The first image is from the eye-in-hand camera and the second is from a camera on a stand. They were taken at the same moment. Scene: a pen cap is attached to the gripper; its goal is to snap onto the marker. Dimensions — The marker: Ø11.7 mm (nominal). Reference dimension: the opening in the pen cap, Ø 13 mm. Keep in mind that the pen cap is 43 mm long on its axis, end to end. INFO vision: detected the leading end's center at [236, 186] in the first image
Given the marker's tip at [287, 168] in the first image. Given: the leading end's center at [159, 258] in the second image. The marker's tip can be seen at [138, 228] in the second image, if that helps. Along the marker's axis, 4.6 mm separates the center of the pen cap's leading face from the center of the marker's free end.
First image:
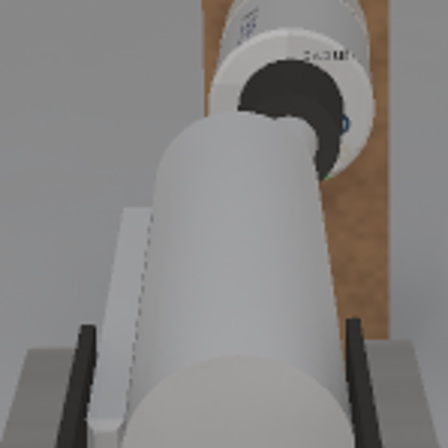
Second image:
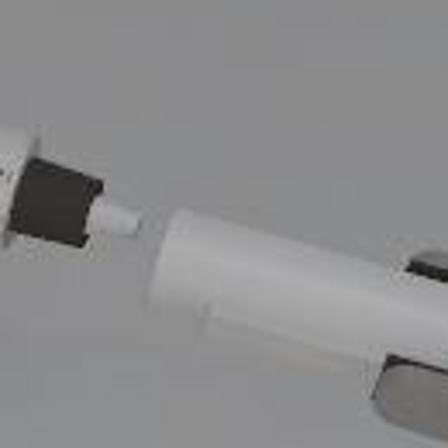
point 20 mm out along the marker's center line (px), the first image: [281, 255]
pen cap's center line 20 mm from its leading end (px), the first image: [237, 289]
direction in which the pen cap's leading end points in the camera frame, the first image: [-0.02, -0.26, 0.97]
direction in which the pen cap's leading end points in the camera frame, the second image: [-0.93, -0.29, 0.21]
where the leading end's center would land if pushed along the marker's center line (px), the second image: [128, 249]
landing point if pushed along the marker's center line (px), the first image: [239, 168]

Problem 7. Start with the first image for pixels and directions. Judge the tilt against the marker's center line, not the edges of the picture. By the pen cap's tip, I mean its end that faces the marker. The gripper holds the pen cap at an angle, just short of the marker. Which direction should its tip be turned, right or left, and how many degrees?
Right, 4 degrees

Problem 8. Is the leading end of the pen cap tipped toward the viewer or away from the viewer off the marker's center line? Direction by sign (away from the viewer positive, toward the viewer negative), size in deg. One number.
-2

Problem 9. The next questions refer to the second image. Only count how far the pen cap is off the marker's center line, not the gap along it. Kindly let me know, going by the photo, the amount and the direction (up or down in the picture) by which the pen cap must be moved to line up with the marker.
Up, 3.3 mm

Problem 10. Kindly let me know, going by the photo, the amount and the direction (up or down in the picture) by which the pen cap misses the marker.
Down, 3.3 mm
